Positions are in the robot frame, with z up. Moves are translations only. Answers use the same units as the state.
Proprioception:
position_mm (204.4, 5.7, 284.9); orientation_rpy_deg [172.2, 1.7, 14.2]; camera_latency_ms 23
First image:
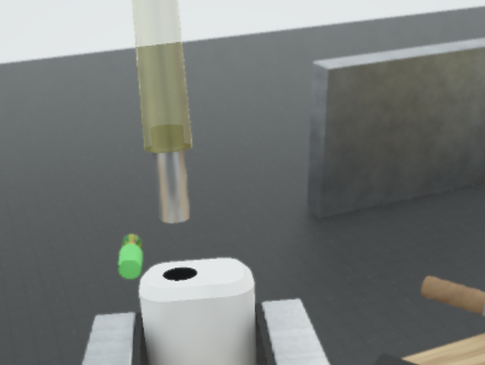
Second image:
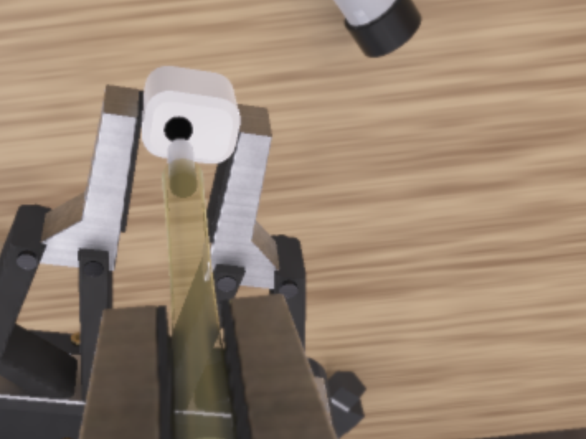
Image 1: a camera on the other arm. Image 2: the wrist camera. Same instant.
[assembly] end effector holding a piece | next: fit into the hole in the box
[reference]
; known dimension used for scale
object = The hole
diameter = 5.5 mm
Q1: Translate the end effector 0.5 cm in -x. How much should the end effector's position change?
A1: (-5.0, 0.0, 0.0)
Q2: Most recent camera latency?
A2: 23 ms
